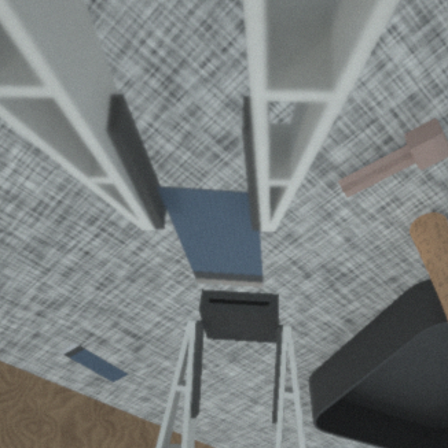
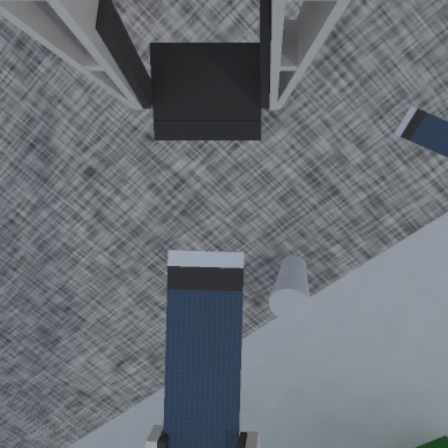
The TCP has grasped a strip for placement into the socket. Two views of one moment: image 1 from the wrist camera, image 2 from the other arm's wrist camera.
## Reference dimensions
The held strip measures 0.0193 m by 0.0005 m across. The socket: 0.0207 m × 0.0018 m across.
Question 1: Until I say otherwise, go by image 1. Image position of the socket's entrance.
[239, 301]
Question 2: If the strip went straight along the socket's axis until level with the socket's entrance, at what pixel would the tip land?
[237, 326]
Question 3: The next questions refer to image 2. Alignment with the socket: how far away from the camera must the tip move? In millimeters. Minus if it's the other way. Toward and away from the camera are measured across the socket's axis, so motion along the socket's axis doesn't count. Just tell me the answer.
9
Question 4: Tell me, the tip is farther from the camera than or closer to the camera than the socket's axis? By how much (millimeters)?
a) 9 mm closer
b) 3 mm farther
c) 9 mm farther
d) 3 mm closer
a
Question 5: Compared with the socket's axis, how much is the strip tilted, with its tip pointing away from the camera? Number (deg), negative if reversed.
12
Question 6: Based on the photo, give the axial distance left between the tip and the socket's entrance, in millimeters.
28 mm
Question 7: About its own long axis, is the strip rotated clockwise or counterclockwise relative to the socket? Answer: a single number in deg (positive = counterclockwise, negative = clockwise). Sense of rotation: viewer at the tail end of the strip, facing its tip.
0
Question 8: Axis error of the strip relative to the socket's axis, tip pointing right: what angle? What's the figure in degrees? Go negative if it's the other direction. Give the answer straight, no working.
3
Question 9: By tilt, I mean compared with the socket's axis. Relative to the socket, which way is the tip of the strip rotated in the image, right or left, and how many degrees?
Right, 3 degrees
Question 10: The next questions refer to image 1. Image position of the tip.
[230, 284]
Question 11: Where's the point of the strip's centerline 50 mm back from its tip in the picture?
[211, 206]
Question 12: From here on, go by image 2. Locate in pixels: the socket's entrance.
[209, 137]
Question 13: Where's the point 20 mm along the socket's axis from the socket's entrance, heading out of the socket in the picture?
[211, 210]
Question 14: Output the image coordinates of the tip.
[206, 251]
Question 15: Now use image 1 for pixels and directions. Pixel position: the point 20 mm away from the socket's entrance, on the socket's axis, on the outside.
[234, 270]
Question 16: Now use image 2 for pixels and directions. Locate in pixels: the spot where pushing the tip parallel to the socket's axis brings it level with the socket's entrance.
[203, 144]
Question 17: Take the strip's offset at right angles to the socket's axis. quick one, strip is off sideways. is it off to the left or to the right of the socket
to the left
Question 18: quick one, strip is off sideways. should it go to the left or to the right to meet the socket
to the right
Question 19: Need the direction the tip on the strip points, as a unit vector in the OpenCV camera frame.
[0.03, -1.00, -0.01]
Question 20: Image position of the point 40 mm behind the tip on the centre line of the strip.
[202, 407]
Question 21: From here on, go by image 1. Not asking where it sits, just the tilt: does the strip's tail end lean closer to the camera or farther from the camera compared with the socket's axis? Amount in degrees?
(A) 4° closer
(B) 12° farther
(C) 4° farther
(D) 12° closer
D
